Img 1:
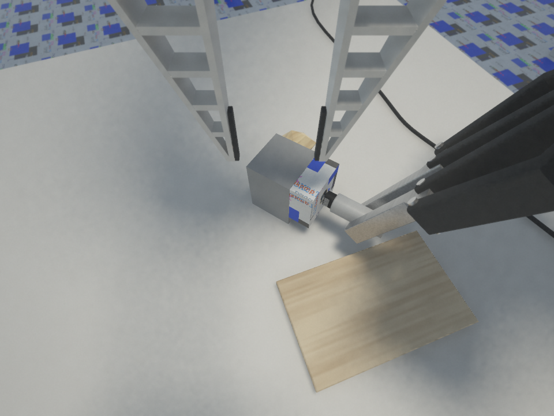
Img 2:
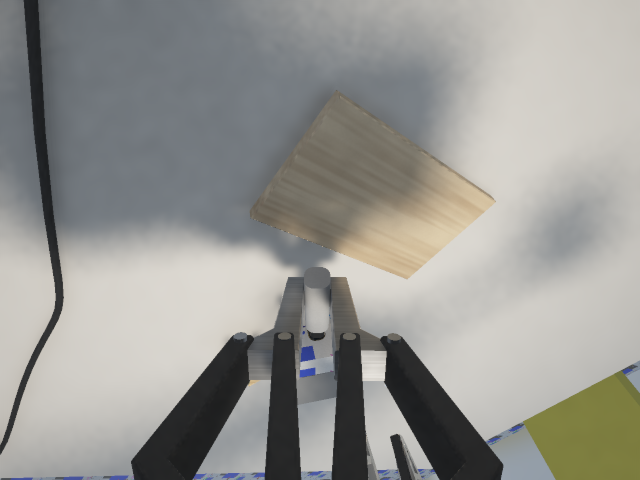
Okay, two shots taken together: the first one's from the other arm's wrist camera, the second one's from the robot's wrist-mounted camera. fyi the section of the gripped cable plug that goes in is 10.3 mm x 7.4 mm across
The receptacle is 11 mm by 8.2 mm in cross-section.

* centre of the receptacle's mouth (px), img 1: (323, 196)
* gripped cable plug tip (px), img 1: (325, 197)
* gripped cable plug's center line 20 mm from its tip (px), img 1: (352, 211)
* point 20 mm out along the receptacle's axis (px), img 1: (350, 210)
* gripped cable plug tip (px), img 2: (317, 329)
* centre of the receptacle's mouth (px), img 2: (315, 330)
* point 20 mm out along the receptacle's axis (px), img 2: (315, 308)
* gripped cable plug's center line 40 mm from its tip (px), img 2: (317, 281)
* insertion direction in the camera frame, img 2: [0.00, 0.71, 0.70]
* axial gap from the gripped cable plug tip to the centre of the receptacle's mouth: 1.6 mm
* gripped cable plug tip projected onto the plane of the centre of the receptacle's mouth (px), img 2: (317, 331)
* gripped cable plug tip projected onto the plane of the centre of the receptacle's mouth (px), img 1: (323, 196)
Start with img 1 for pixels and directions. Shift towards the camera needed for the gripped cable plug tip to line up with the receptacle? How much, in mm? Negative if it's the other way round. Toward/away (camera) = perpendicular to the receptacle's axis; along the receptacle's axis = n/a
-0.8
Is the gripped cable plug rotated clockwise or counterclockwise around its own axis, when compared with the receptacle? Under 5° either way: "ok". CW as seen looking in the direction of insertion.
clockwise
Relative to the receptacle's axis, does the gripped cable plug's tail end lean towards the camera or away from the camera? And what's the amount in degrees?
0.0°
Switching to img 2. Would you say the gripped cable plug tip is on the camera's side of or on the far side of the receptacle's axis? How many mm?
camera's side, 0.5 mm
